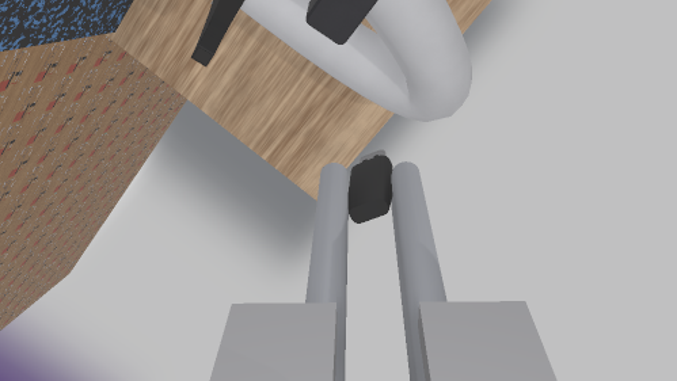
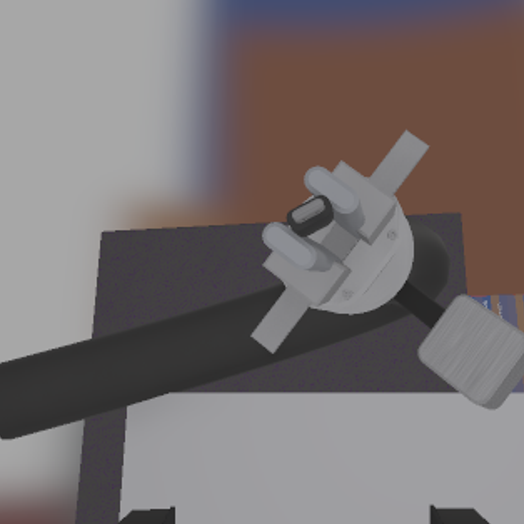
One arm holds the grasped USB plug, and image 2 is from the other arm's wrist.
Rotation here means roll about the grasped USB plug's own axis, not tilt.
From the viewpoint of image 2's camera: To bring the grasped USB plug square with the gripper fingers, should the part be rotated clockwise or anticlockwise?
anticlockwise
